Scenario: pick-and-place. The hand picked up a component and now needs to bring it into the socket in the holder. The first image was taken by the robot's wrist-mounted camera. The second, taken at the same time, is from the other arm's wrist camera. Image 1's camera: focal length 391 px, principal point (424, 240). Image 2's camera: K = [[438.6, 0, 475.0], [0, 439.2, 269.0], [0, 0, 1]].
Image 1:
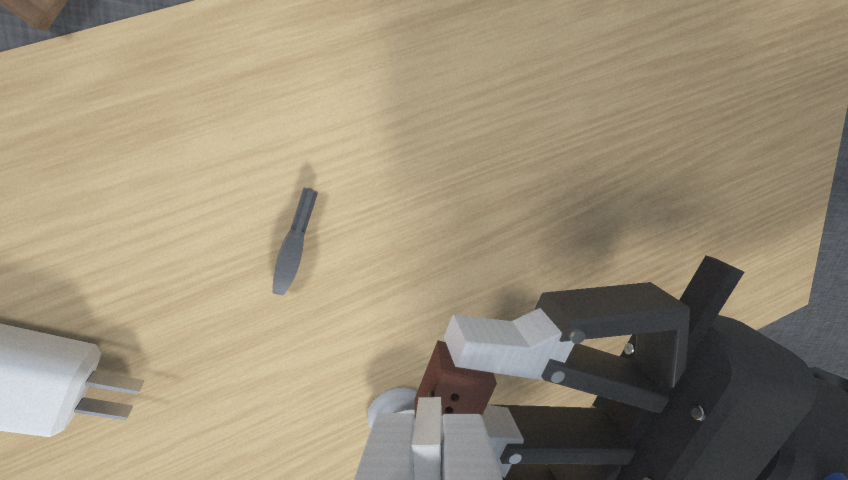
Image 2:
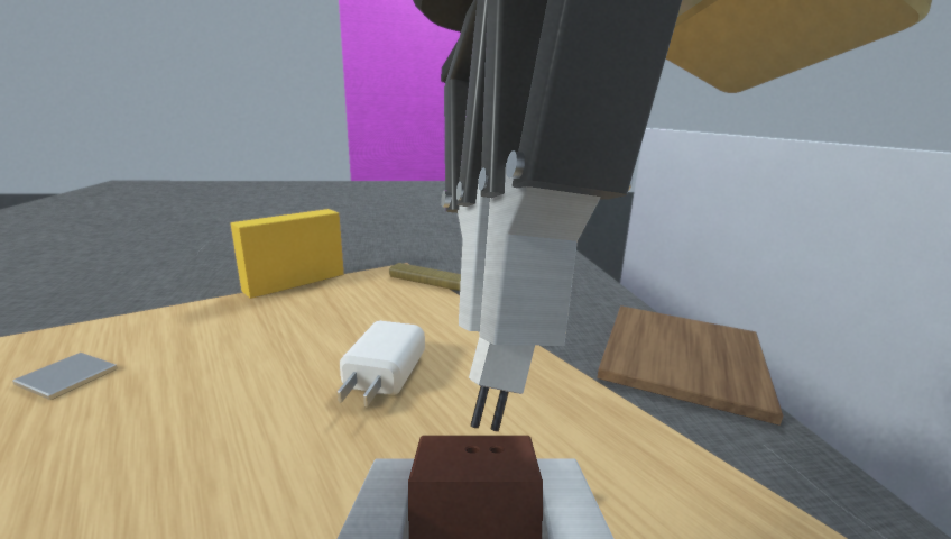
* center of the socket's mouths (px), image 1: (451, 404)
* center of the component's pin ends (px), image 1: (431, 402)
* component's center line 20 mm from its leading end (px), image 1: (429, 437)
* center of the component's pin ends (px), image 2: (484, 428)
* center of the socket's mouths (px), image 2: (484, 449)
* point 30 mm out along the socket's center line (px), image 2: (484, 306)
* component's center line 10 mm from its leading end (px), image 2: (496, 384)
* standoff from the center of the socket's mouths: 1.4 mm
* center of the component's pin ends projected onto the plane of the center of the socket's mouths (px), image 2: (484, 434)
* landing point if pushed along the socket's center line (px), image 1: (431, 398)

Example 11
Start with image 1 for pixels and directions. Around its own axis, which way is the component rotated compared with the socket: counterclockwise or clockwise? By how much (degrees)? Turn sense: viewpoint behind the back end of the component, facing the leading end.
21.3° counterclockwise

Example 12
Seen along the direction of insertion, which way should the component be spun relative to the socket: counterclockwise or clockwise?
It should be spun clockwise.

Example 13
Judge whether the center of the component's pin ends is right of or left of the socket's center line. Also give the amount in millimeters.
6.0 mm left

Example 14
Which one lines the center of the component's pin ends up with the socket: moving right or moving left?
right

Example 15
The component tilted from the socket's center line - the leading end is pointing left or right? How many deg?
2.8° right

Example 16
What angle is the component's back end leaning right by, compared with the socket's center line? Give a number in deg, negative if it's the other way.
-2.8

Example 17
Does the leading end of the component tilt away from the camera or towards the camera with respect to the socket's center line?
away

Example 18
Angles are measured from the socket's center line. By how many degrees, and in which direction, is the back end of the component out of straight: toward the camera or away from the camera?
17.8°, toward the camera

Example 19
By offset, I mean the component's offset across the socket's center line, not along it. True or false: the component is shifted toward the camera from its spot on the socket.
True

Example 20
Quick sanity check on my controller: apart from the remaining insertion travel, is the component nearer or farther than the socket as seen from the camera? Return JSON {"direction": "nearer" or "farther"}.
{"direction": "nearer"}
